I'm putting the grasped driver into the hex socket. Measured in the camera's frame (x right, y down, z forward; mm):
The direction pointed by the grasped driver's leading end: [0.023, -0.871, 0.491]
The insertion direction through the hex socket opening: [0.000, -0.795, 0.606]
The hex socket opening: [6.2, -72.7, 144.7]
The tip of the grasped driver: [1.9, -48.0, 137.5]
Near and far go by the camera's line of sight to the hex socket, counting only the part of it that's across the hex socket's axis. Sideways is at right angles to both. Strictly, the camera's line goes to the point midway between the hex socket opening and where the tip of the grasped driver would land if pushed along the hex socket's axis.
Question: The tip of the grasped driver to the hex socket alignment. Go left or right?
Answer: Right
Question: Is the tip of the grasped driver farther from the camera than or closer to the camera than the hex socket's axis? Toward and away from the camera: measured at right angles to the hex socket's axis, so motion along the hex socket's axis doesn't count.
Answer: Farther
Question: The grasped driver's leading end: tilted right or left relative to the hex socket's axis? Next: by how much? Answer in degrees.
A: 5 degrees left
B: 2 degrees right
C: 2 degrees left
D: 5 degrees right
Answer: B
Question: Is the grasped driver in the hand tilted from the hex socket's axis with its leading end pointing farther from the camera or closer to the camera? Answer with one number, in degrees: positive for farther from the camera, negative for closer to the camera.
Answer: -8
